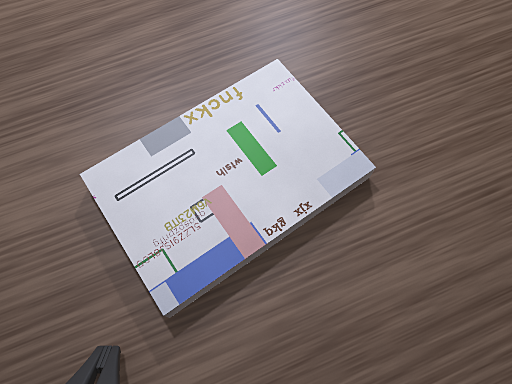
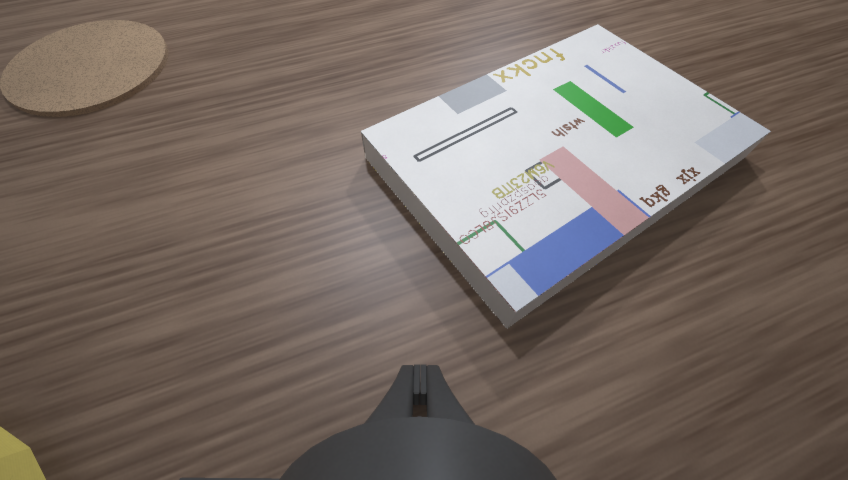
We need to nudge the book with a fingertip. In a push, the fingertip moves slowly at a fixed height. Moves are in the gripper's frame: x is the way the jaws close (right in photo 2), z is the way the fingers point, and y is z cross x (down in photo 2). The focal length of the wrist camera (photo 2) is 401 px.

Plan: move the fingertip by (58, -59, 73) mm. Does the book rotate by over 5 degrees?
No

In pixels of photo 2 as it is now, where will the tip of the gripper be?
(530, 191)

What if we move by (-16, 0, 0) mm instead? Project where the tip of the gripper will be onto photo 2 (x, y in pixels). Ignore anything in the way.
(381, 369)
